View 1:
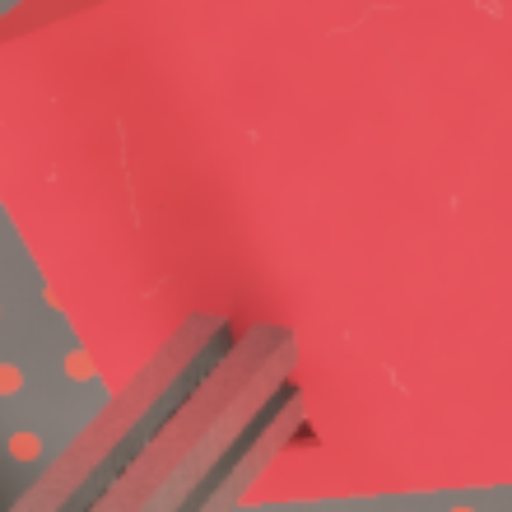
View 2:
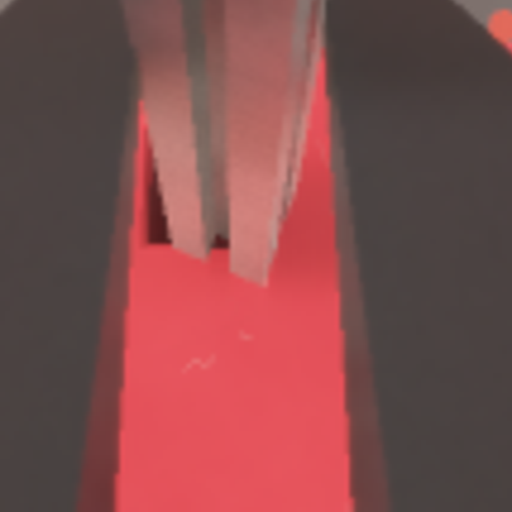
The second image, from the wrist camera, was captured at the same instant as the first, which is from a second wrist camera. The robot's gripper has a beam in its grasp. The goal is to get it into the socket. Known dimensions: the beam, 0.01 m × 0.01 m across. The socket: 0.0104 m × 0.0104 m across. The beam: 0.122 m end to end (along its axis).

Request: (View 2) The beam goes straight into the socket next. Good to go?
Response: Not yet. Roll the beam 21° counterclockwise, as seen from its back end. Move the beam 3.9 mm left and 2.8 mm up in the image. Then push it straight in.
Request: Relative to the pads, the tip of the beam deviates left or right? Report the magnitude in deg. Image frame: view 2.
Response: 0°
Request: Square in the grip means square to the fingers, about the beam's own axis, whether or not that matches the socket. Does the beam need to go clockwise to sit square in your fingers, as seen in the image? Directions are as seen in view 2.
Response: No
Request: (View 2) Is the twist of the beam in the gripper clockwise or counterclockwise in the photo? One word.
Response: clockwise
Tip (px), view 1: [248, 364]
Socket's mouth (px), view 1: [242, 401]
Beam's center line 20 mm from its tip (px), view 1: [139, 491]
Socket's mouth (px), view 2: [198, 187]
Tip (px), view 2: [235, 217]
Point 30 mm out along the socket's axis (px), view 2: [192, 131]
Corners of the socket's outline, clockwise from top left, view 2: [150, 134], [247, 134], [247, 242], [147, 242]
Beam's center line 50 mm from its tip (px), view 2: [235, 121]
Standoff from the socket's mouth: 0.1 mm
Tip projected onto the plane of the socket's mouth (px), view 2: [235, 217]
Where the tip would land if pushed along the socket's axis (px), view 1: [249, 363]
